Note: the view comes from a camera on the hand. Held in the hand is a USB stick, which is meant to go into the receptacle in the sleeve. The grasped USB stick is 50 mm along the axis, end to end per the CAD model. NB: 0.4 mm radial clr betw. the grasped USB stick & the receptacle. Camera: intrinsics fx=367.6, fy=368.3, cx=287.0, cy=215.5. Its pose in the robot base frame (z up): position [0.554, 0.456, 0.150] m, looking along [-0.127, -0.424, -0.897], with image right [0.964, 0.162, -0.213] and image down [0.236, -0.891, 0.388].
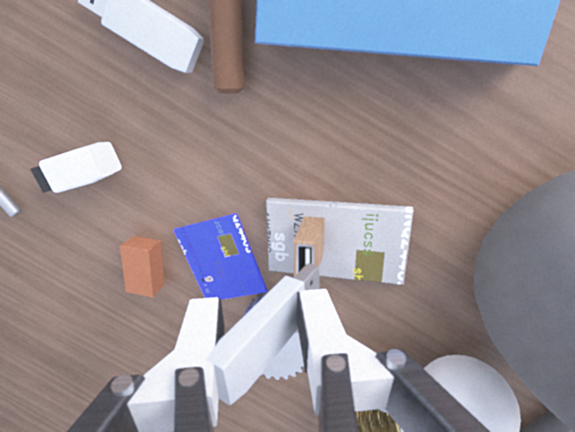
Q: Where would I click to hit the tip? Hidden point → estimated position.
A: (314, 277)
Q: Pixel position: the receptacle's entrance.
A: (305, 261)
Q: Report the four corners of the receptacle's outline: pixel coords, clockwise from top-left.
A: (298, 245), (312, 246), (311, 275), (298, 274)
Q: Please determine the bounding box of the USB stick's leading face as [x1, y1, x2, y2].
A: [308, 262, 320, 293]
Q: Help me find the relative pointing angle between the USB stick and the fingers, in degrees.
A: 39 degrees
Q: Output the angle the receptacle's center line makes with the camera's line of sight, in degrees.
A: 32 degrees
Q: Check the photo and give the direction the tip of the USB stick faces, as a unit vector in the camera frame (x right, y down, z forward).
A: [0.55, -0.42, 0.72]
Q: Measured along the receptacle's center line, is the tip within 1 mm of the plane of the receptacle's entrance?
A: No
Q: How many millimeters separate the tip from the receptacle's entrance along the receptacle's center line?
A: 10 mm
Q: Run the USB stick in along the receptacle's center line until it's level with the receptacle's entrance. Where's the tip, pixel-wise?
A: (318, 263)
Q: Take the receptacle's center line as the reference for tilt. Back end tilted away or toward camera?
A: away
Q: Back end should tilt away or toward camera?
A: toward
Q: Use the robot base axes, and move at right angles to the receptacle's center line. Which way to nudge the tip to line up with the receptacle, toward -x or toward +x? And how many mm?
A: -x, 5 mm
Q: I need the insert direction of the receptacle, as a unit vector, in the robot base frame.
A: [0.00, 0.00, -1.00]
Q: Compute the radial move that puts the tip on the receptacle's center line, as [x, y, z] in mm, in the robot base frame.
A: [-5.1, -0.3, 0.0]
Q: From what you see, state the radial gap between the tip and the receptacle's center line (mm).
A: 5 mm
